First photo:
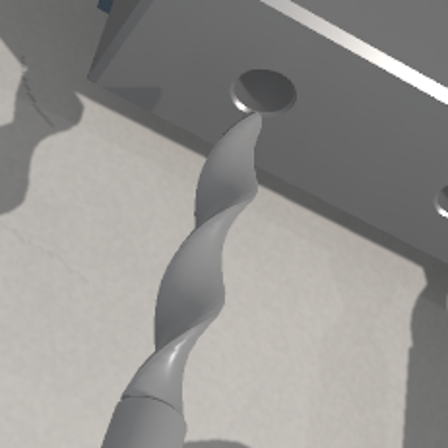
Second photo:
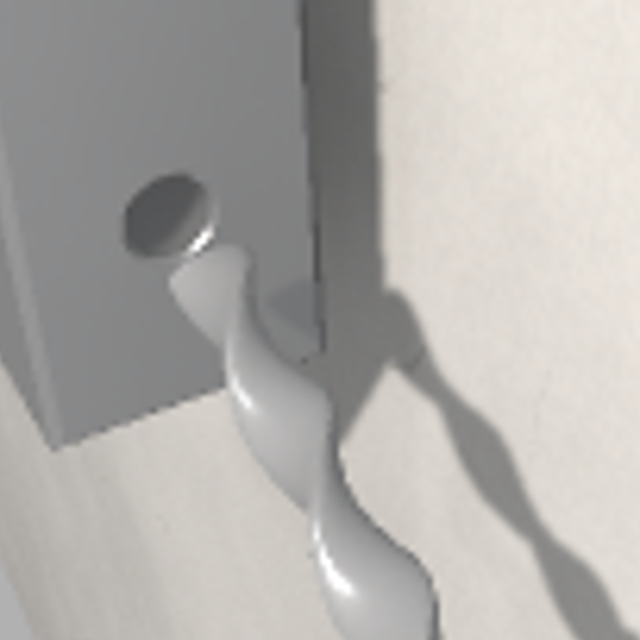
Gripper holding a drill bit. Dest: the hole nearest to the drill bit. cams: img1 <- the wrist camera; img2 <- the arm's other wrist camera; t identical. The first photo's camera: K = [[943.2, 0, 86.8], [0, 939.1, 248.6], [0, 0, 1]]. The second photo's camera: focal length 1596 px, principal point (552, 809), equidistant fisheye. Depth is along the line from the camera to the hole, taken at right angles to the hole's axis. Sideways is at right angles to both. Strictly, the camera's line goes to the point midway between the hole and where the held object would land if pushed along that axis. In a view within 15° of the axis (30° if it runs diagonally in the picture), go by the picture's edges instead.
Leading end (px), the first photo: (245, 131)
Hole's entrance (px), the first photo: (263, 93)
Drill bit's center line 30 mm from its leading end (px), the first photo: (156, 402)
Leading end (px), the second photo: (209, 266)
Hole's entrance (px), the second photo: (170, 219)
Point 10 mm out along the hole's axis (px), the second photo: (236, 301)
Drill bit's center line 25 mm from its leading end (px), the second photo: (373, 583)
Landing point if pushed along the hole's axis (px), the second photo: (178, 228)
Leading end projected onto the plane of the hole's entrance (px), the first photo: (253, 92)
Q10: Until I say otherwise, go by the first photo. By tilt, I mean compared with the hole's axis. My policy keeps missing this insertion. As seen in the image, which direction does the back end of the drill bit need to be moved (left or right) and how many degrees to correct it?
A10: Right, 4 degrees
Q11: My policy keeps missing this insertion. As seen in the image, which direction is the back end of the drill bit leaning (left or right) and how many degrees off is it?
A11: Left, 4 degrees
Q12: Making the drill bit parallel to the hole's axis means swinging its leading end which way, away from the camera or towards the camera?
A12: Towards
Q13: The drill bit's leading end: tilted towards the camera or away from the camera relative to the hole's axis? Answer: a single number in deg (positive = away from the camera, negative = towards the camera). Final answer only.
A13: 8
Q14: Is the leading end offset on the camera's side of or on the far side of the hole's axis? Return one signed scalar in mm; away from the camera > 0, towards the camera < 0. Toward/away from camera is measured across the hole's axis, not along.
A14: 0
